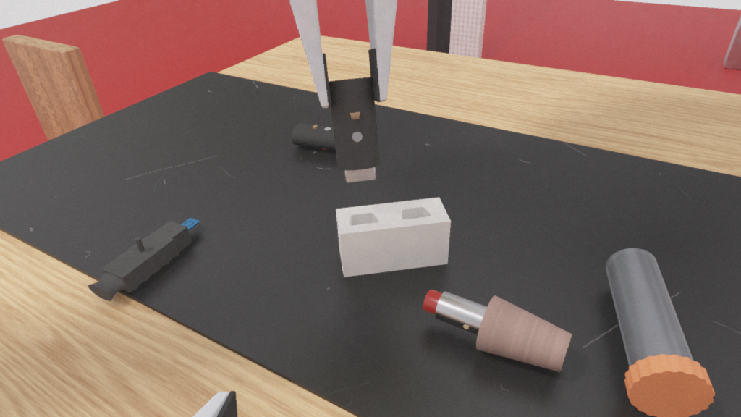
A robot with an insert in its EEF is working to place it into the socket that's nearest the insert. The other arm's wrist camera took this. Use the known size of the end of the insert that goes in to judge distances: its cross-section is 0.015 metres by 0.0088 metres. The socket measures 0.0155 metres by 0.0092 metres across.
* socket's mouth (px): x=363, y=218
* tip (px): x=360, y=179
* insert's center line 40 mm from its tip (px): x=352, y=97
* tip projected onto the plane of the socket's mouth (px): x=362, y=213
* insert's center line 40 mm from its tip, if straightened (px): x=356, y=104

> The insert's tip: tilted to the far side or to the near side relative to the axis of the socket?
near side

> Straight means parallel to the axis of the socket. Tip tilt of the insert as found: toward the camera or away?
As found, the tip is tilted 18° toward the camera.

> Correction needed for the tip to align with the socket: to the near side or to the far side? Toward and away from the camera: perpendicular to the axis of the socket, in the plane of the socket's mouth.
near side

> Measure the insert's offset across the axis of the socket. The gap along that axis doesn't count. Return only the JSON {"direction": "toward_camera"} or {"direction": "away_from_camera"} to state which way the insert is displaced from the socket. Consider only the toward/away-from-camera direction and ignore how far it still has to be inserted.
{"direction": "away_from_camera"}

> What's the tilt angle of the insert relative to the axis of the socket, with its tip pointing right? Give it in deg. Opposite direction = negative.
3

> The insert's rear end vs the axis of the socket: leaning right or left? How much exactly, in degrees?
left, 3 degrees

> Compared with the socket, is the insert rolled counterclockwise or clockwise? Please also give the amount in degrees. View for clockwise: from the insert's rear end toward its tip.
0 degrees
